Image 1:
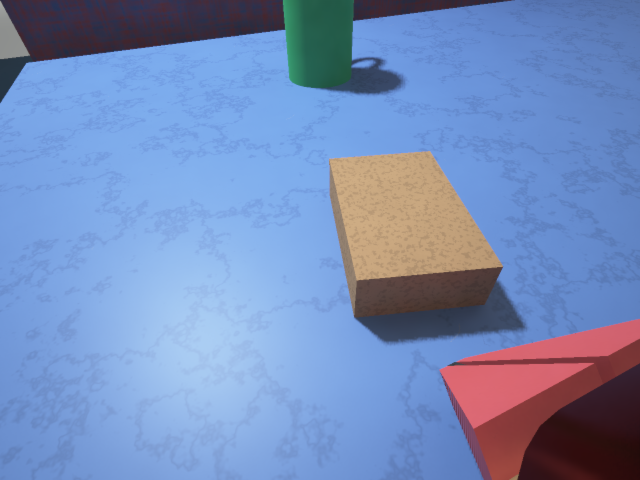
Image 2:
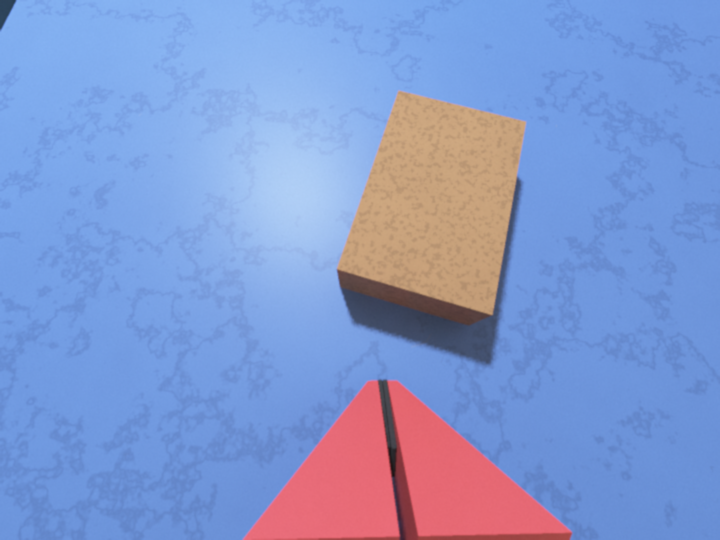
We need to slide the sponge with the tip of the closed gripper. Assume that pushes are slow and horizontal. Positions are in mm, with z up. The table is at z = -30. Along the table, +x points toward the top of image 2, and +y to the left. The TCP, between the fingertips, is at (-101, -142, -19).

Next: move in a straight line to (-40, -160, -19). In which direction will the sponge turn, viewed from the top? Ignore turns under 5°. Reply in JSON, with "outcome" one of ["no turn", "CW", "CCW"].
{"outcome": "no turn"}

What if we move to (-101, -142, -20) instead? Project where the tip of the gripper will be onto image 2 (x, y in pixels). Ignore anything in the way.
(381, 392)

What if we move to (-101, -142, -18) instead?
(382, 392)

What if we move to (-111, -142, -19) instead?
(382, 421)

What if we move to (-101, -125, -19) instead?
(336, 392)
